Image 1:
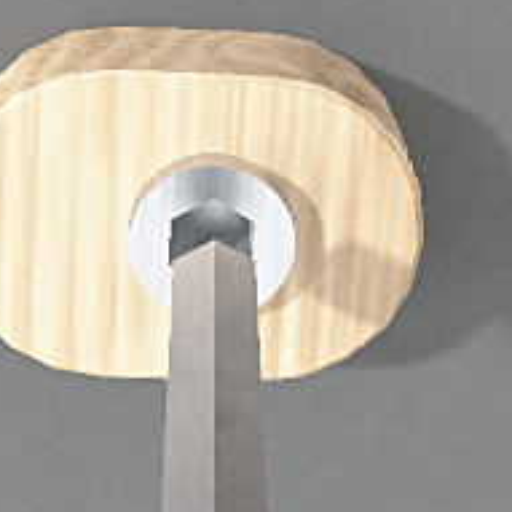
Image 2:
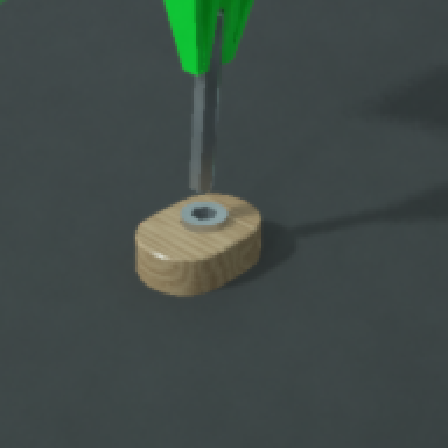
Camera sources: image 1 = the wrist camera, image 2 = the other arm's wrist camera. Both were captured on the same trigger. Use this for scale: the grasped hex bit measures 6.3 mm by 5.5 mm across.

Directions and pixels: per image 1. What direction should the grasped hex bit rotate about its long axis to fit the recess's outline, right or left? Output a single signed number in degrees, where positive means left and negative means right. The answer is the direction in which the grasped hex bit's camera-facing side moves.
-3

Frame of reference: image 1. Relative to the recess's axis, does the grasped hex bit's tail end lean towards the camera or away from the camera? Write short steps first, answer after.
Tip at (214, 278)
20 mm back along its center line: (214, 464)
If it were straight, that would be at (220, 441)
The difference has a component of 23.2 px away from the camera
At about 16.02 px/mm, that's 23.2 / 16.02 = 1.4 mm
Its tail end leans asin(1.4 / 20) = 4° that way, so its tip points towards the camera
Answer: Away

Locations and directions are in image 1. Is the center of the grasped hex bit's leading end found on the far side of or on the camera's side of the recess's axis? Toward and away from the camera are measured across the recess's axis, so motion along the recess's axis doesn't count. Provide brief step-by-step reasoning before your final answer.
Image 1: tip at (214, 278), recess at (211, 243)
Image 2: tip at (201, 186), recess at (203, 213)
Let g be the gap along the axis, d the offset away from image 1's camera, and s the offset to the right in image 1
s ≈ 0.1 mm
In image 1 it looks 2.3 mm out along the axis: 0.42 g + 0.91 d = 2.3
In image 2 it looks 6.6 mm out along the axis: 0.86 g - 0.32 d + 0.4 s = 6.6
Solving: g = 7.3 mm, d = -0.8 mm
Answer: Camera's side
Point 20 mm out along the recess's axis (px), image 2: (204, 142)
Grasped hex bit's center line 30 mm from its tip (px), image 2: (207, 78)
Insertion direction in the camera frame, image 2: [0.02, 0.90, 0.44]
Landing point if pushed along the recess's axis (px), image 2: (201, 211)
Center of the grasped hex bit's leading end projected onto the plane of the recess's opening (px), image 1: (212, 232)

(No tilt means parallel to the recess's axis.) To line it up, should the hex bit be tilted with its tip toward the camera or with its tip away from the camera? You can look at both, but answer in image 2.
Tilt it 3° with its tip toward the camera.

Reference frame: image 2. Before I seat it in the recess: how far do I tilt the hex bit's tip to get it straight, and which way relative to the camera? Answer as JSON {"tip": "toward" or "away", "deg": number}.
{"tip": "toward", "deg": 3}
